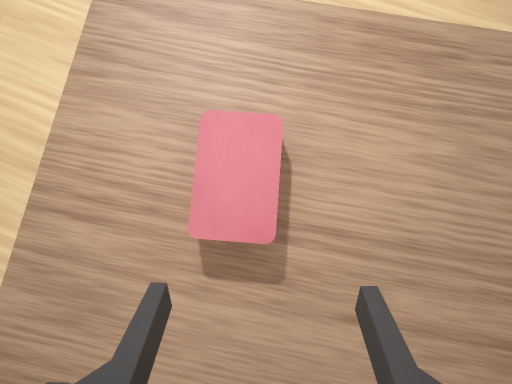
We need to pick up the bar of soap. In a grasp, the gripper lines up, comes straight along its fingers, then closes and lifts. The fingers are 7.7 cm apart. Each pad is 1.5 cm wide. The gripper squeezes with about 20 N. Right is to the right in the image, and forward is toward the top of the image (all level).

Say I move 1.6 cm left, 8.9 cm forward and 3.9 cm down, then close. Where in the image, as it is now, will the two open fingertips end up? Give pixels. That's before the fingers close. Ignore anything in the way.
(171, 126) and (301, 126)

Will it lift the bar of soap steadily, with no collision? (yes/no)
no

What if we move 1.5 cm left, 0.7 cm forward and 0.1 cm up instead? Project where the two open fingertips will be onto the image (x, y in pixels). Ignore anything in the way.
(134, 277) and (321, 280)

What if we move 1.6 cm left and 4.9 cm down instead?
(168, 279) and (301, 281)

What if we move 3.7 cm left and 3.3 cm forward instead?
(89, 215) and (266, 217)
